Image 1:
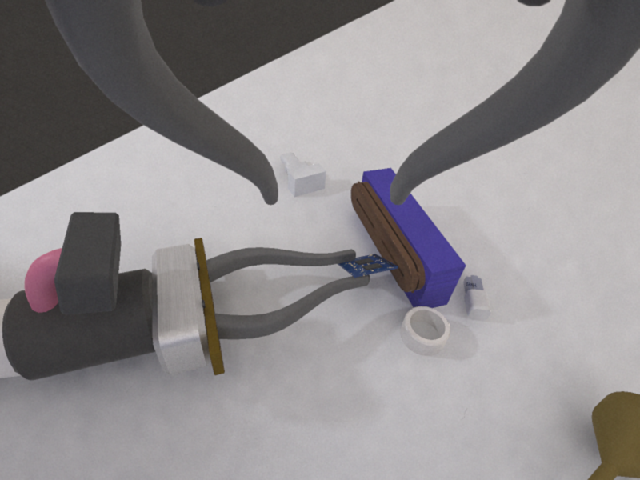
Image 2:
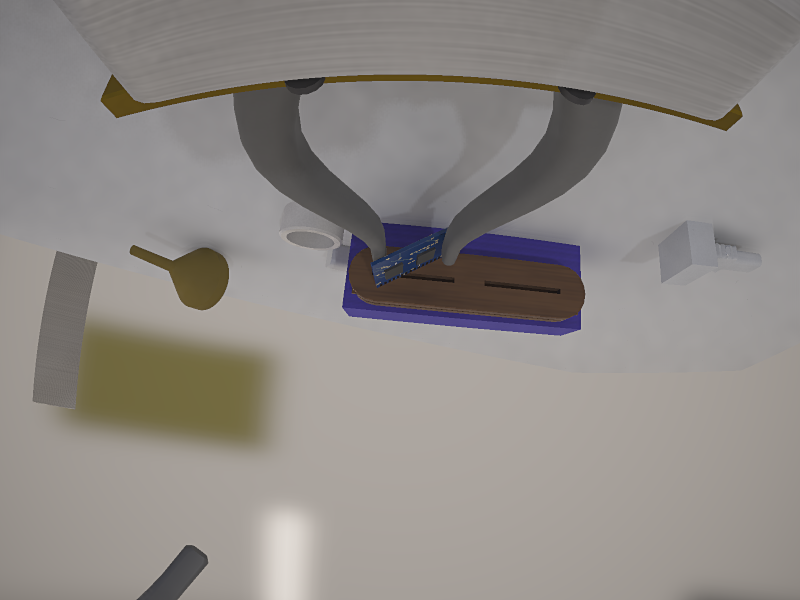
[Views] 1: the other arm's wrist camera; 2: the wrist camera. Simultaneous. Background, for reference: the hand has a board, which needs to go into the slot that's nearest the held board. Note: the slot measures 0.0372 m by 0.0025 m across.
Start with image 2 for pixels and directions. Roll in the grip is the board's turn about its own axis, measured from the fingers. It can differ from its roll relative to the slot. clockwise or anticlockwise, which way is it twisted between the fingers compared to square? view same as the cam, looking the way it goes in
anticlockwise
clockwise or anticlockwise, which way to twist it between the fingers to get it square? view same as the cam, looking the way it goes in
clockwise
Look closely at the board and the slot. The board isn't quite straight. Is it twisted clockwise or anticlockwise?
anticlockwise
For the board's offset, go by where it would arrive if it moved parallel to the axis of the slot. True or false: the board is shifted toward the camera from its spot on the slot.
False
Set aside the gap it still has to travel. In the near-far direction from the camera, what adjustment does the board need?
Move it nearer the camera.
